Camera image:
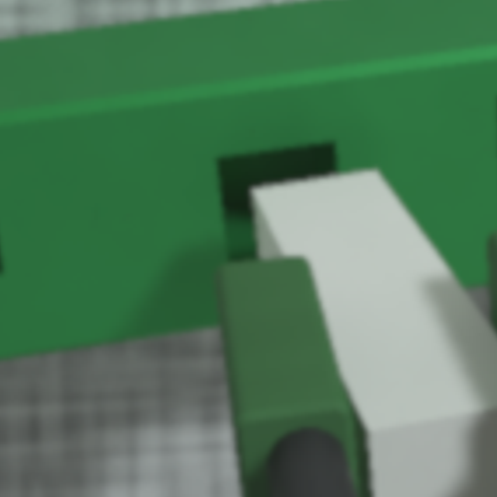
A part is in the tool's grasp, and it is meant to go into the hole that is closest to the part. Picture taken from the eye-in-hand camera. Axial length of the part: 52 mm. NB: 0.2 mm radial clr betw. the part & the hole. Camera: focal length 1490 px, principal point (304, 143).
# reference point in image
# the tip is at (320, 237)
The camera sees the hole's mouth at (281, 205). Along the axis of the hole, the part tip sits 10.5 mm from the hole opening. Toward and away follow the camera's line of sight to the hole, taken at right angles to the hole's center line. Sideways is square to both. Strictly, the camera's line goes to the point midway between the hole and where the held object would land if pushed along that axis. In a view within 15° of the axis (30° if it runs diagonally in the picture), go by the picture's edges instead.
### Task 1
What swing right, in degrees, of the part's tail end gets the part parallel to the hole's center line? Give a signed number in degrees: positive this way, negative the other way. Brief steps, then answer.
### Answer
Tip at (320, 237)
50 mm back along its center line: (454, 479)
If it were straight, that would be at (431, 489)
The difference has a component of 25.1 px right
At about 13.17 px/mm, that's 25.1 / 13.17 = 1.9 mm
Its tail end leans asin(1.9 / 50) = 2° that way, so its tip points left
Final answer: -2

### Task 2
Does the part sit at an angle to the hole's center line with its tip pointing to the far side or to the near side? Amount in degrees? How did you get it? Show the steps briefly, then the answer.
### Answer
Tip at (320, 237)
50 mm back along its center line: (454, 479)
If it were straight, that would be at (431, 489)
The difference has a component of 0.3 px to the far side
At about 11.12 px/mm, that's 0.3 / 11.12 = 0.0 mm
Its tail end leans asin(0.0 / 50) = 0° that way
Final answer: 0°

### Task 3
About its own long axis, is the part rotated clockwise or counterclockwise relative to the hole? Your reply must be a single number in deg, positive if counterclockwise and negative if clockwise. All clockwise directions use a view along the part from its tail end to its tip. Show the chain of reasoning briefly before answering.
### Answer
Across its tip, its midline runs from (259, 247) to (380, 228)
Matched to the hole, that would run from (259, 247) to (380, 228)
So it's rolled about 0°
Final answer: 0

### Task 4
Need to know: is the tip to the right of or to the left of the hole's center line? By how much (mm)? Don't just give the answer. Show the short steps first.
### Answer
Tip at (320, 237), hole at (281, 205)
Gap along the axis ≈ 10.5 mm
Pushed straight in, it lands at (304, 202)
Its miss has a component of 22.0 px right
Scale that way ≈ 8.8 px/mm
Offset = 22.0 / 8.8 = 2.5 mm
Final answer: 2.5 mm right
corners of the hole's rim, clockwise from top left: (215, 157), (335, 140), (345, 251), (228, 268)
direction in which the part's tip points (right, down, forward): [-0.19, -0.31, 0.93]
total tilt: 2°
